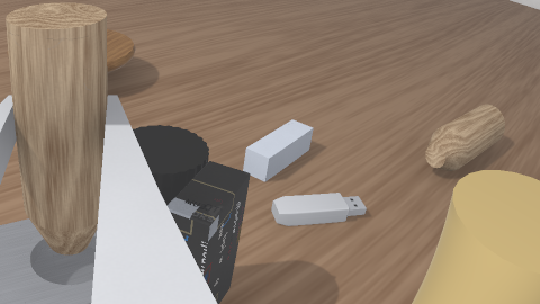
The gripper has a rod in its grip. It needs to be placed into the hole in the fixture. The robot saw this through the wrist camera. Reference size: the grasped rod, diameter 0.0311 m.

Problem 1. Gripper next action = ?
It's lined up and straight, so guide it straight in.
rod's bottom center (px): (69, 241)
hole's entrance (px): (69, 256)
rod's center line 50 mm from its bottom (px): (61, 129)
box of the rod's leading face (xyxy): [48, 228, 89, 255]
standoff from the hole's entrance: 8 mm
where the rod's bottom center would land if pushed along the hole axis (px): (70, 256)
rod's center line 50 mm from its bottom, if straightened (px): (61, 129)
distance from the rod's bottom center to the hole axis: 0 mm
